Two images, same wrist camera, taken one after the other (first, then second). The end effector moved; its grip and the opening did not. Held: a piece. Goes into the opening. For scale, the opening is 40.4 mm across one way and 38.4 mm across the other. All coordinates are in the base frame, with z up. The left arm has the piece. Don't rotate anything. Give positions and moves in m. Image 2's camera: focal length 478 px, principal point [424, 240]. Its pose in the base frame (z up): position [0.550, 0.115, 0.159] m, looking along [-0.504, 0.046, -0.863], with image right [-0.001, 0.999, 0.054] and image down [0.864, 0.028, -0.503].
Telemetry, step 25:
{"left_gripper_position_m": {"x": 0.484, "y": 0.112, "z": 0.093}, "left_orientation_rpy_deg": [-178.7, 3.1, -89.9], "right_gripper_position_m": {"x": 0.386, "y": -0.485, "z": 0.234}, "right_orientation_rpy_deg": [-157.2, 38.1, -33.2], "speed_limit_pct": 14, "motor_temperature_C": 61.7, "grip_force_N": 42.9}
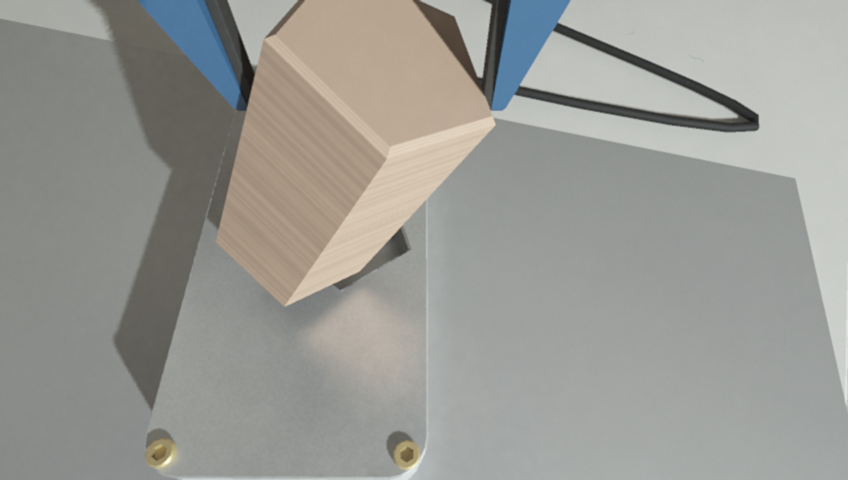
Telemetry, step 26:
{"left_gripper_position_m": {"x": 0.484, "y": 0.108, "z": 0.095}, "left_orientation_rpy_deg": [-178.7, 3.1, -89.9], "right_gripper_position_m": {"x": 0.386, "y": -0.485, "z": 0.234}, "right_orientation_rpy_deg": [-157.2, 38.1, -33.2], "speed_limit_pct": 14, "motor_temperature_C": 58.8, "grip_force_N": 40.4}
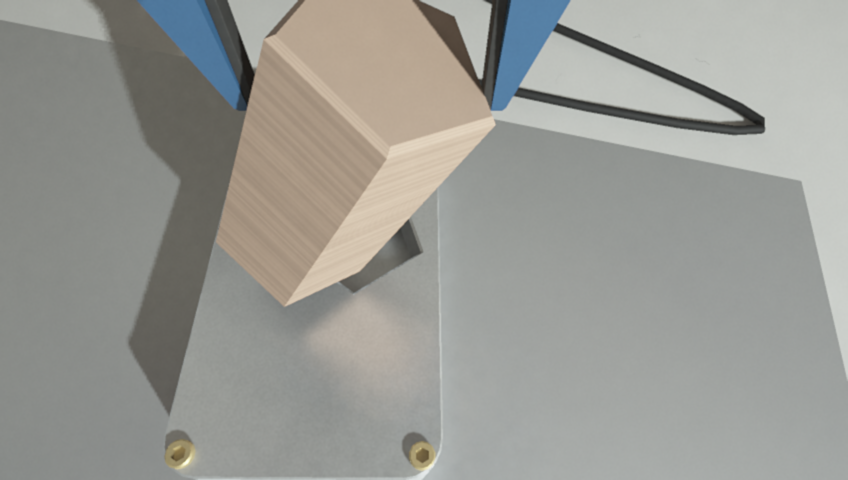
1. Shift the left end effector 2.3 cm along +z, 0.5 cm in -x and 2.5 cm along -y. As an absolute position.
{"x": 0.479, "y": 0.083, "z": 0.118}
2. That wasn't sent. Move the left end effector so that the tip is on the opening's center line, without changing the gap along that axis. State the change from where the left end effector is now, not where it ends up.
{"x": -0.012, "y": 0.017, "z": 0.000}
